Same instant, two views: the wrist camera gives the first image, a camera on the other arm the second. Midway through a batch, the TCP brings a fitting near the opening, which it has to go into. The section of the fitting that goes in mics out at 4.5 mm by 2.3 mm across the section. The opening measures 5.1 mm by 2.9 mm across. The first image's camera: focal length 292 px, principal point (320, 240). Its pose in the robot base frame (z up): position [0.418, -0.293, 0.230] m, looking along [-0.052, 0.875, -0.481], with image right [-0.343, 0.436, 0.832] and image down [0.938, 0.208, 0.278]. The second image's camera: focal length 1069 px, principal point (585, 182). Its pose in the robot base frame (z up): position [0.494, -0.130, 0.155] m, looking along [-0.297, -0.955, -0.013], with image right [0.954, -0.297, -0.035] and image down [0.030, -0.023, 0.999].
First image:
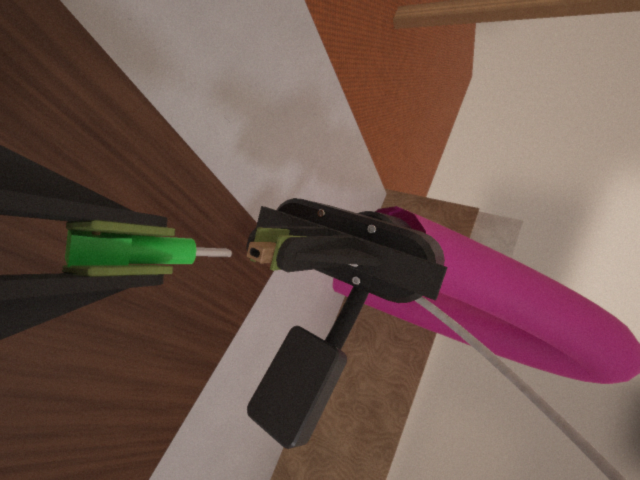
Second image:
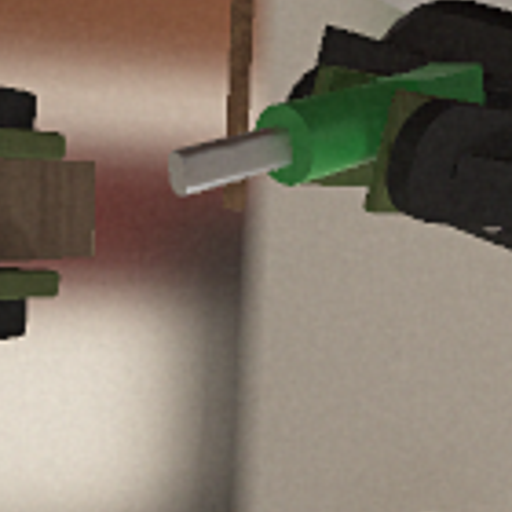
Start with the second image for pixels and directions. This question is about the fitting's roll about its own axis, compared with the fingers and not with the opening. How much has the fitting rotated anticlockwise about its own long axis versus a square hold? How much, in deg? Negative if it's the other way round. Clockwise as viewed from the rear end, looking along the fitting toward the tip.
-14
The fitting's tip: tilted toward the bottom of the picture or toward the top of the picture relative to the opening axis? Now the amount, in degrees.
Down, 13 degrees
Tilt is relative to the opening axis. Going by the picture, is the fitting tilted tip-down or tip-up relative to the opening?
tip-down
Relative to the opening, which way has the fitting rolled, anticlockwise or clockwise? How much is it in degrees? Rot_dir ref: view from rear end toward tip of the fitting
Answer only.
Anticlockwise, 4 degrees
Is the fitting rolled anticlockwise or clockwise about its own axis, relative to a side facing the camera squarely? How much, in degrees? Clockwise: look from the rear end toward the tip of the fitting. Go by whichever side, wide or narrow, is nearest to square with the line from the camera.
Anticlockwise, 13 degrees
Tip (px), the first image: (228, 252)
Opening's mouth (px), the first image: (254, 252)
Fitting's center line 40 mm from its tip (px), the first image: (88, 247)
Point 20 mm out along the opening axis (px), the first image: (211, 254)
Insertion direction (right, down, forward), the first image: [0.51, 0.01, 0.86]
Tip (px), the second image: (177, 173)
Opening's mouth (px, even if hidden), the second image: (76, 208)
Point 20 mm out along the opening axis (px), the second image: (254, 206)
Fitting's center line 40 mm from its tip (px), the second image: (438, 103)
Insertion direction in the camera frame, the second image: [-0.49, -0.01, -0.87]
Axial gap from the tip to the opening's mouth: 0.0097 m
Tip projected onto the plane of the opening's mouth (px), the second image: (82, 171)
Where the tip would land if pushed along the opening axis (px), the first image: (248, 252)
